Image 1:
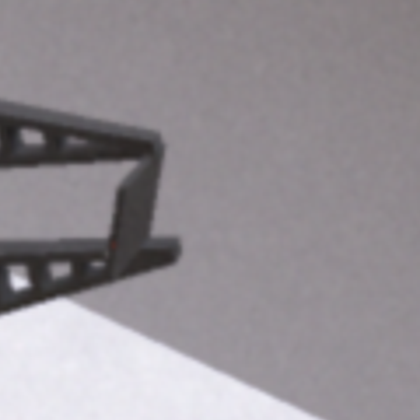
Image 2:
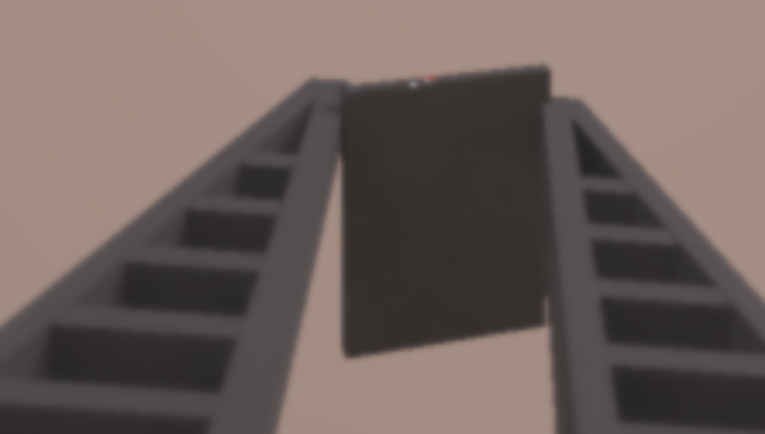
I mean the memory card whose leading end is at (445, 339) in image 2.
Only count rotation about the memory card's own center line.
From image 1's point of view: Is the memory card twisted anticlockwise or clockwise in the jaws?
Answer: Clockwise
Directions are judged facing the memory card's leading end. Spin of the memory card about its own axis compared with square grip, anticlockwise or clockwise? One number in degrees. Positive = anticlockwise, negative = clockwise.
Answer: -18
